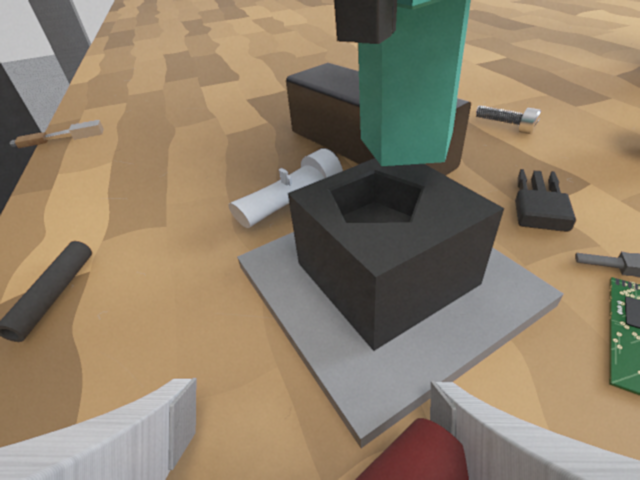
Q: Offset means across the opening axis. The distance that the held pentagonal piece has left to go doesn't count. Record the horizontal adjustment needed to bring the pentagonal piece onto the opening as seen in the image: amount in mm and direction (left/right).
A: 9.8 mm left
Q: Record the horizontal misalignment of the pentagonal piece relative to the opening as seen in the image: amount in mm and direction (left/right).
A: 9.8 mm right
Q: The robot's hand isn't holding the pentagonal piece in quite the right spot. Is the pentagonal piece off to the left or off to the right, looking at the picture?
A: It's off to the right.
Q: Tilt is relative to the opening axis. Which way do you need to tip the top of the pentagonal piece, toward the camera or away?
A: away
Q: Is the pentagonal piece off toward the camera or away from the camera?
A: away from the camera
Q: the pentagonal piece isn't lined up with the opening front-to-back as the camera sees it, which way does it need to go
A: forward, toward the camera
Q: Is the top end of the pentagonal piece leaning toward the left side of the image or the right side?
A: Left side
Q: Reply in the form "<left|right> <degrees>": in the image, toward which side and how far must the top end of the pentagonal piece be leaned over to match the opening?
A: right 2
